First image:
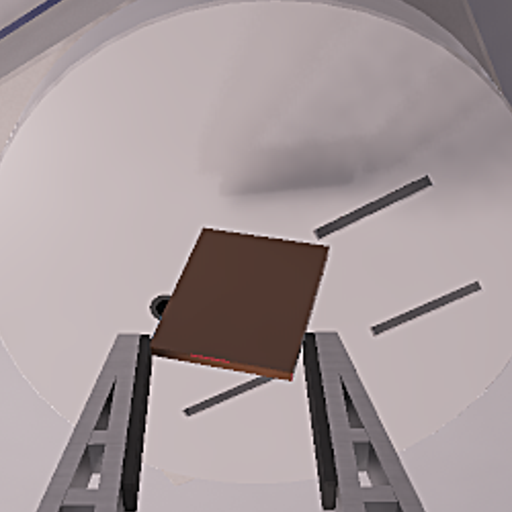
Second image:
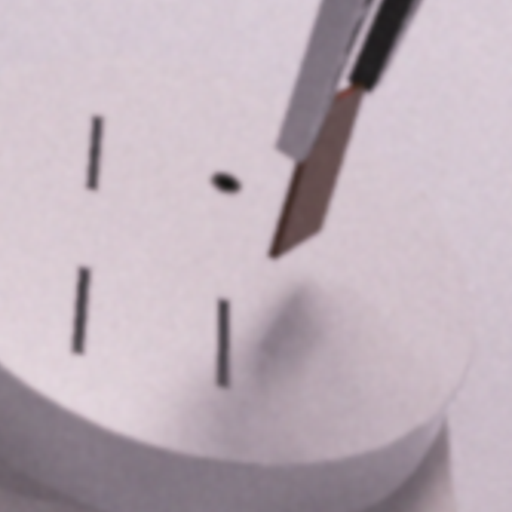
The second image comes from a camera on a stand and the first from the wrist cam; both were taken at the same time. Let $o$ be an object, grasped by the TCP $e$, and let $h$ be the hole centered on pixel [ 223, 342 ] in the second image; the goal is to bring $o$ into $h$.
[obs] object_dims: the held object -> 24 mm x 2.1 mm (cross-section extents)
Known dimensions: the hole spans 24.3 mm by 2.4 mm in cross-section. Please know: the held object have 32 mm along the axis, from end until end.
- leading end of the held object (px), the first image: [265, 240]
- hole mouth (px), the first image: [372, 208]
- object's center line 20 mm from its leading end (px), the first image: [237, 313]
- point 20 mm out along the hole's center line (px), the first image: [389, 261]
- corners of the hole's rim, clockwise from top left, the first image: [314, 231], [428, 175], [432, 185], [319, 240]
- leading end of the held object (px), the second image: [294, 244]
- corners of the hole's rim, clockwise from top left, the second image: [218, 297], [230, 300], [229, 388], [216, 385]
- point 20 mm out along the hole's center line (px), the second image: [254, 266]
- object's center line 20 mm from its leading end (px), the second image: [323, 150]
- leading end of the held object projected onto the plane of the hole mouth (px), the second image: [275, 288]
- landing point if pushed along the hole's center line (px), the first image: [262, 210]
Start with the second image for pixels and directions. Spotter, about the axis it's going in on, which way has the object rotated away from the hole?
Clockwise
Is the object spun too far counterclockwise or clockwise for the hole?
Clockwise
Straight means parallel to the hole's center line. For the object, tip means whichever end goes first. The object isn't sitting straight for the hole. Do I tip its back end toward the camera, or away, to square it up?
Toward
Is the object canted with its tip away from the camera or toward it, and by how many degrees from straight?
Tip toward the camera, 18°
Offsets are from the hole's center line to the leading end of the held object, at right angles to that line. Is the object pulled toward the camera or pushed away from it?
pushed
